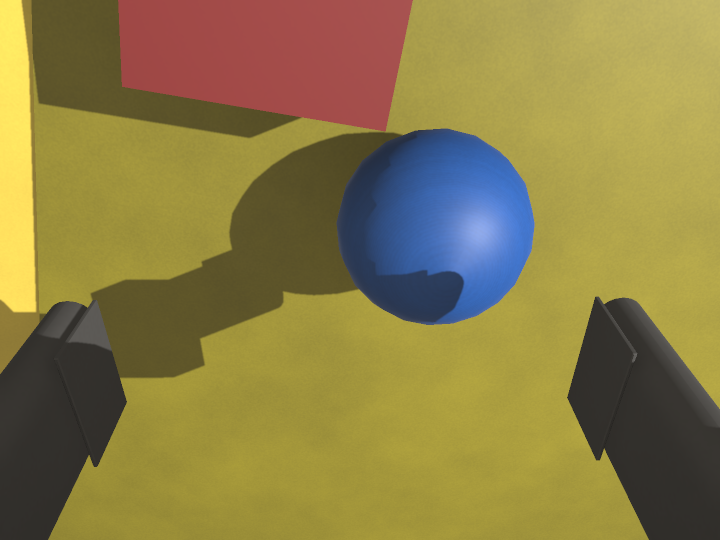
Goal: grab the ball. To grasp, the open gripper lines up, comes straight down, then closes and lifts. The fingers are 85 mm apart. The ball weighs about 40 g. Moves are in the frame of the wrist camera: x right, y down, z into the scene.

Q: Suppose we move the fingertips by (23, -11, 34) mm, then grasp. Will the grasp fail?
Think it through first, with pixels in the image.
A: Open fingertips: (272, 289) and (620, 287)
Their height above the table: 42 mm
Way in: clear.
The fingers overlap it by 8 mm from their tips.
They meet a corner or a slope.
That's too steep for friction to hold.
Answer: Yes.

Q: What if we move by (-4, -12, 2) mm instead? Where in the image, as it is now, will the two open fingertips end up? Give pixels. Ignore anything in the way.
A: (94, 287) and (551, 284)

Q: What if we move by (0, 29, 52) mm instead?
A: (197, 430) and (505, 426)

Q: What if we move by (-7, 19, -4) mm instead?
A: (64, 466) and (552, 460)

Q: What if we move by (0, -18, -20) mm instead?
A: (51, 251) and (634, 249)

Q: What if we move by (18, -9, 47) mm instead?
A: (260, 291) and (579, 289)

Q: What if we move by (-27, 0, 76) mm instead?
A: (134, 317) and (402, 315)
